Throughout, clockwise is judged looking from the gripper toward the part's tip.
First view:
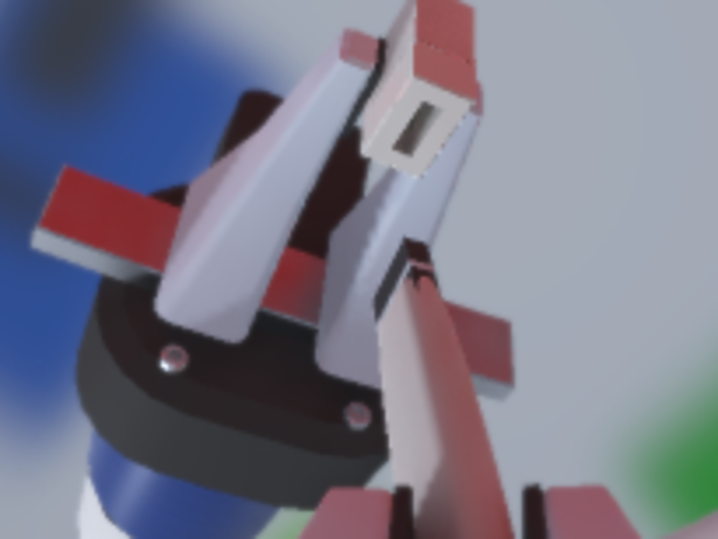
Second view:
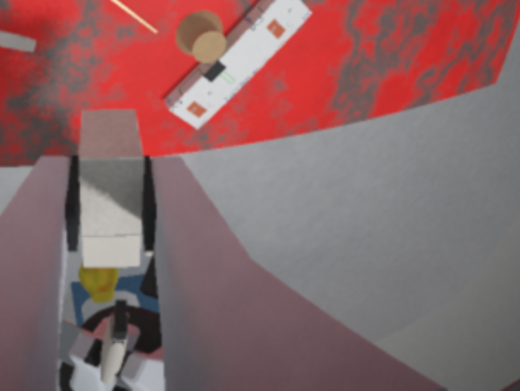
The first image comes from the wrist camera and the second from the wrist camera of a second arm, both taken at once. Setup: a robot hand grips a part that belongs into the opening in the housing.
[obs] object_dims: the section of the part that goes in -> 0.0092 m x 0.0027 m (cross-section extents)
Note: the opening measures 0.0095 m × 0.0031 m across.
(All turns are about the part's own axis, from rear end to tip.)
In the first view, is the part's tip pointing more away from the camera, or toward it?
away

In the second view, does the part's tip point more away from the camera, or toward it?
toward

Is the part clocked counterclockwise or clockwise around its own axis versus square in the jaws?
clockwise
